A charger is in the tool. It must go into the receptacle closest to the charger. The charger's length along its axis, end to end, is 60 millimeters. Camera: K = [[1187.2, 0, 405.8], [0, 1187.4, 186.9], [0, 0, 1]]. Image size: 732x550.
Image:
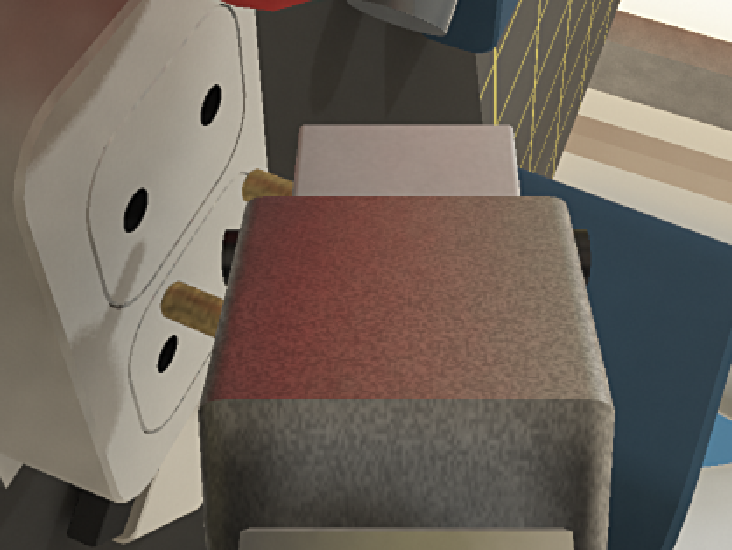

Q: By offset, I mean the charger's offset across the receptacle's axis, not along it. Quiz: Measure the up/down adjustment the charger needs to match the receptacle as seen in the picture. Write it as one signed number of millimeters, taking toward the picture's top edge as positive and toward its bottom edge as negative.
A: +8.0 mm
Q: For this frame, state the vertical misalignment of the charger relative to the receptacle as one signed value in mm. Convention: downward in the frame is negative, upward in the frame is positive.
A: -8.0 mm
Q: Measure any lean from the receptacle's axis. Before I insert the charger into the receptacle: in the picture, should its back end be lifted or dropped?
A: Lifted
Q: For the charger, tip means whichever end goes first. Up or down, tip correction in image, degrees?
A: Down 2.1°
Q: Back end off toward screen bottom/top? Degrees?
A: Toward screen bottom, 2.1°
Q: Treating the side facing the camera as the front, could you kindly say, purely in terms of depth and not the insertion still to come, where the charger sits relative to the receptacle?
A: In front of it
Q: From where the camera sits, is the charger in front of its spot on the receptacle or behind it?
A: in front
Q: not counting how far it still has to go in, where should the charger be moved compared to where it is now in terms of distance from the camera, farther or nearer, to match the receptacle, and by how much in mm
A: farther, 4.9 mm
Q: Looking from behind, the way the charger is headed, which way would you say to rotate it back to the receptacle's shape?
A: Counterclockwise.
